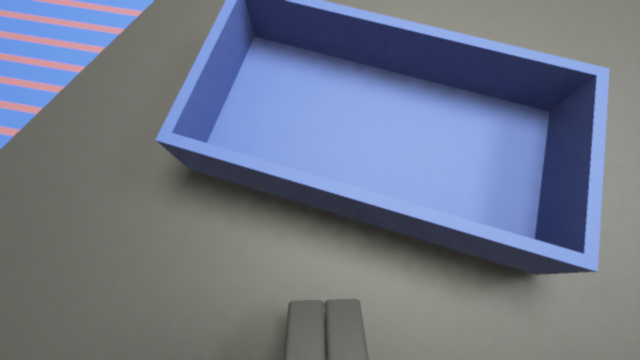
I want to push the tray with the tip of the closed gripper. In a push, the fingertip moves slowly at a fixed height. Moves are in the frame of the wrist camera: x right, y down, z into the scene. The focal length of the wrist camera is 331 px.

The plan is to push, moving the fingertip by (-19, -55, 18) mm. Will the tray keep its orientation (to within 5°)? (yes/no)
no
